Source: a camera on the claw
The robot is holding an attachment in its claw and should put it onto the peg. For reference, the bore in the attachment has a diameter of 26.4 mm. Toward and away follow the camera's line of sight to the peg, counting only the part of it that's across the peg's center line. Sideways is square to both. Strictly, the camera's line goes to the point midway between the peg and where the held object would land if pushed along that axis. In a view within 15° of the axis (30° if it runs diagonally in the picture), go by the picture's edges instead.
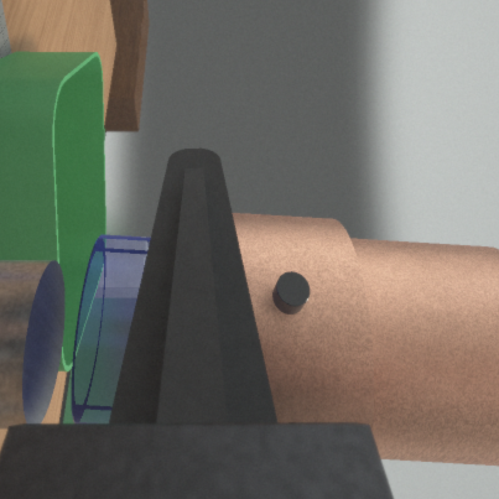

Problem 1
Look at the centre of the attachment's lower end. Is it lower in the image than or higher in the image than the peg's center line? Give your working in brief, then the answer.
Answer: Leading end at (91, 323), peg at (46, 339)
Gap along the axis ≈ 5.3 mm
Pushed straight on, it lands at (62, 323)
Its miss has a component of 16.4 px toward the top of the picture
Scale that way ≈ 6.47 px/mm
Offset = 16.4 / 6.47 = 2.5 mm
Answer: higher

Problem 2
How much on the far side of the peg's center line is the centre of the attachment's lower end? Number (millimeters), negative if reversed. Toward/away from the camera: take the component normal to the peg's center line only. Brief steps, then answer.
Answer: Leading end at (91, 323), peg at (46, 339)
Gap along the axis ≈ 5.3 mm
Pushed straight on, it lands at (62, 323)
Its miss has a component of 13.8 px further from the camera
Scale that way ≈ 1.35 px/mm
Offset = 13.8 / 1.35 = 10.2 mm
Answer: +10.2

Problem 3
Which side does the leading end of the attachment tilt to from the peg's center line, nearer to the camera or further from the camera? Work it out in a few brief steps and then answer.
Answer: If it were straight, the attachment would be seen about 80° from end-on
It's seen about 82° from end-on
Its rear end leans 82 - 80 = 2° further from the camera, so its leading end points nearer to the camera
Answer: nearer

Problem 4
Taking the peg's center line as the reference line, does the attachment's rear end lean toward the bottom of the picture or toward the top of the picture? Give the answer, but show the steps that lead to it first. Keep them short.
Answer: Leading end at (91, 323)
50 mm back along its center line: (361, 339)
If it were straight, that would be at (362, 325)
The difference has a component of 13.9 px toward the bottom of the picture
At about 6.13 px/mm, that's 13.9 / 6.13 = 2.3 mm
Its rear end leans asin(2.3 / 50) = 3° that way, so its leading end points toward the top of the picture
Answer: down
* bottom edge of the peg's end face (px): (35, 428)
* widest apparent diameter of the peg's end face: 170 px
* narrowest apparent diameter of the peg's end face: 37 px
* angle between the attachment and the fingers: 89°
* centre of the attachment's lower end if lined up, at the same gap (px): (78, 339)
